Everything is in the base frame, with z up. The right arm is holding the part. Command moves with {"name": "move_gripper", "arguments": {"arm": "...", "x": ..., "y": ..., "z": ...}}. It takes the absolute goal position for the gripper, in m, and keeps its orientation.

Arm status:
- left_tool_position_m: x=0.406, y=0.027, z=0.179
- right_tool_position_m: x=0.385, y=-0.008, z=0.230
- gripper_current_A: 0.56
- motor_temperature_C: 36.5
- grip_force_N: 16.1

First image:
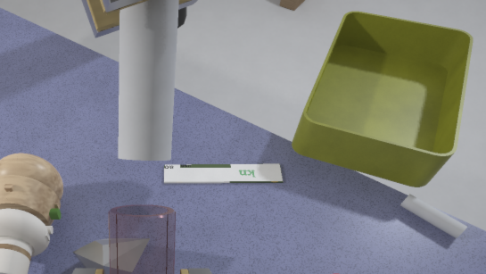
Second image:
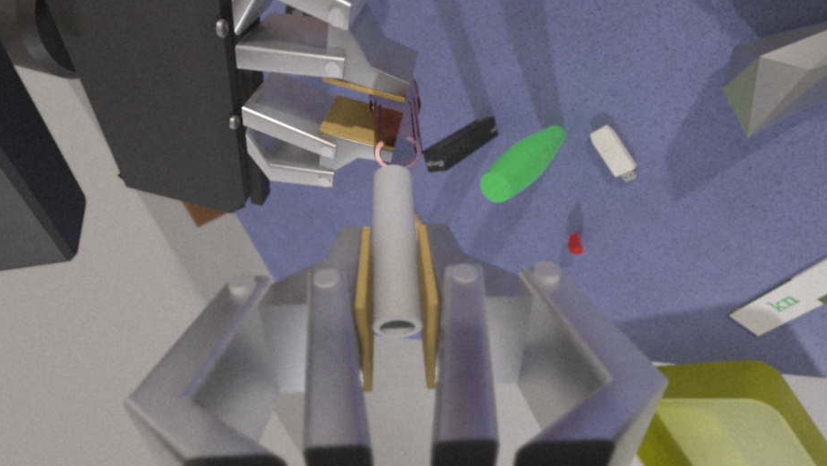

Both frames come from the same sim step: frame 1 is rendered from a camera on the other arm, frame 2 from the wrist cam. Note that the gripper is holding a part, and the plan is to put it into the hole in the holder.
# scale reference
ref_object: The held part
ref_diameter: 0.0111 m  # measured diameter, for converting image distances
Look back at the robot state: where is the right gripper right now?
x=0.385, y=-0.008, z=0.230
